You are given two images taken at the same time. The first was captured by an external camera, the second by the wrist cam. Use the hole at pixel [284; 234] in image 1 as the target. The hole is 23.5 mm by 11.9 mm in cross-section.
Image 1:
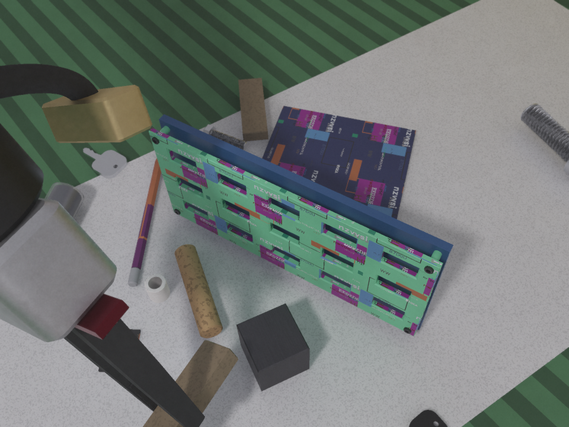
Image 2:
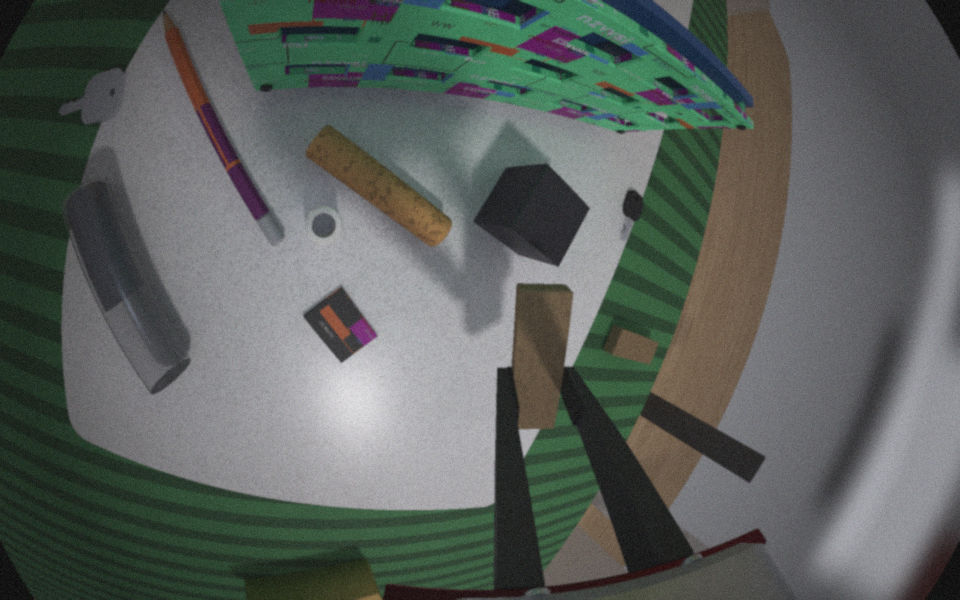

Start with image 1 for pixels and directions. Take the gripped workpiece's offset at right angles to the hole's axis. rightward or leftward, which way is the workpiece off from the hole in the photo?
rightward
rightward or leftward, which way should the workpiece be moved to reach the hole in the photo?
leftward
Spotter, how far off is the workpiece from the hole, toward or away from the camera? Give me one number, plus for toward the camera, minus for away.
-4.7 mm
